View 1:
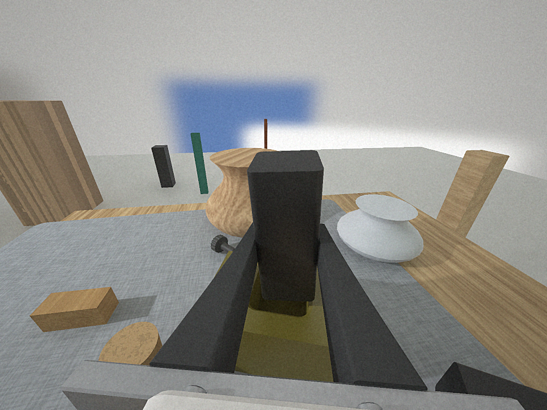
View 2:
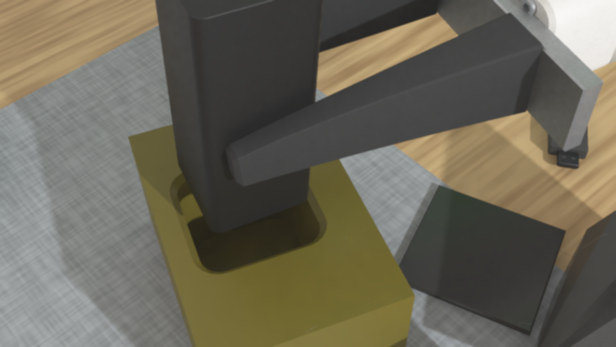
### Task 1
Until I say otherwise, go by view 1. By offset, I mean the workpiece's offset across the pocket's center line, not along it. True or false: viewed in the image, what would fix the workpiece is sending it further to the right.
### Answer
False
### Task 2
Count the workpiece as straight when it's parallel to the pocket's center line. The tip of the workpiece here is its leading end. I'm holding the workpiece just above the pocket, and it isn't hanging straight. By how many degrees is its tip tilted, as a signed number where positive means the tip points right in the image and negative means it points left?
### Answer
3°
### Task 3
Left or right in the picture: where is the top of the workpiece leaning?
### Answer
Left
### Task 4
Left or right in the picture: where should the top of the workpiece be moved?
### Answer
Right
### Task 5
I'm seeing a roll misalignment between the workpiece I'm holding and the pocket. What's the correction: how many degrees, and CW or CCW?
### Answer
5° CW
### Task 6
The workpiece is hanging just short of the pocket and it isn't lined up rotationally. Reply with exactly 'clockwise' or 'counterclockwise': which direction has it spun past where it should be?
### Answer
counterclockwise
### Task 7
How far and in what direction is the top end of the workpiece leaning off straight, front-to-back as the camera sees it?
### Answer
2° toward the camera
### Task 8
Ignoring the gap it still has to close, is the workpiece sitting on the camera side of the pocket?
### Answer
Yes
